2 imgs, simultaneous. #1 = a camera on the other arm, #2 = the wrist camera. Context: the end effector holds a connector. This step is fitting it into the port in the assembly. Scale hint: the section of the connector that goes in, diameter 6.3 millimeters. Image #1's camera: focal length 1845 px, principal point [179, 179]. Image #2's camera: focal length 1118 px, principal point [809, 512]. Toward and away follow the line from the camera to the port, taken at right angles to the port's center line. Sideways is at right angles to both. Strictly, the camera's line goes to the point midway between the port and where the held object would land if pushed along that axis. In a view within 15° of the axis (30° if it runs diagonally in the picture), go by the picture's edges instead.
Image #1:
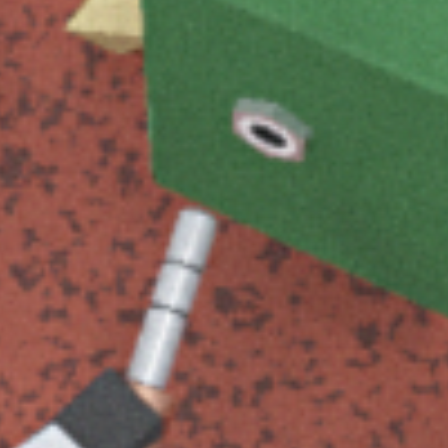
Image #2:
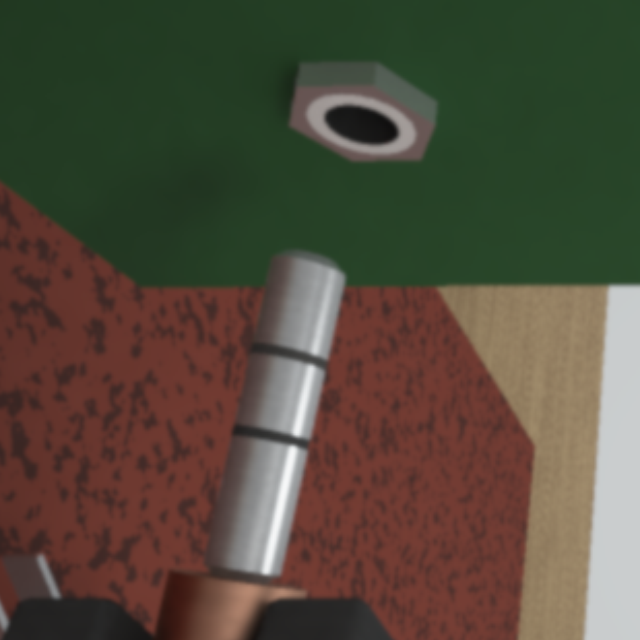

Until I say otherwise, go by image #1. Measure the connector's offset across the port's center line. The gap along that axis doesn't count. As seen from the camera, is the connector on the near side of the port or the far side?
far

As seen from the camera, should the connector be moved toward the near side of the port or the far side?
near

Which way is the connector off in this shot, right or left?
It's off to the left.

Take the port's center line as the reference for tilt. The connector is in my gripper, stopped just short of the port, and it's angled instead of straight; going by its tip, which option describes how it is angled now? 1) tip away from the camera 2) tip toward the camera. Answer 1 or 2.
2

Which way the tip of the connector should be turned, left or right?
It should be turned to the right.
